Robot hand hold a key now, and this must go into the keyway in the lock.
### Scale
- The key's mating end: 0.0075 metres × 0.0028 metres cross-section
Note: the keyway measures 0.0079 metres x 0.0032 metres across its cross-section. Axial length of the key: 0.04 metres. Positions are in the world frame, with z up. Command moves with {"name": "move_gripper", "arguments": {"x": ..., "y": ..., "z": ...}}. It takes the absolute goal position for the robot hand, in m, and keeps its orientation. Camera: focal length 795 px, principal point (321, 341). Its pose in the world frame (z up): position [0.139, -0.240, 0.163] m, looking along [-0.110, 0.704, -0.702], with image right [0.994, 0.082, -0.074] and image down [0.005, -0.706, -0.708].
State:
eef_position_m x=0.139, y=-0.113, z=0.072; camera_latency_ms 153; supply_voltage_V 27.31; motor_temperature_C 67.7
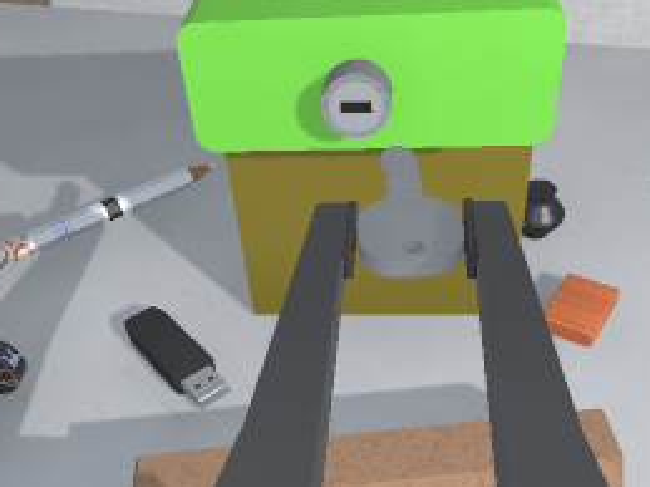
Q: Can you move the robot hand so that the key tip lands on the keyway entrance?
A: {"name": "move_gripper", "arguments": {"x": 0.129, "y": -0.085, "z": 0.067}}
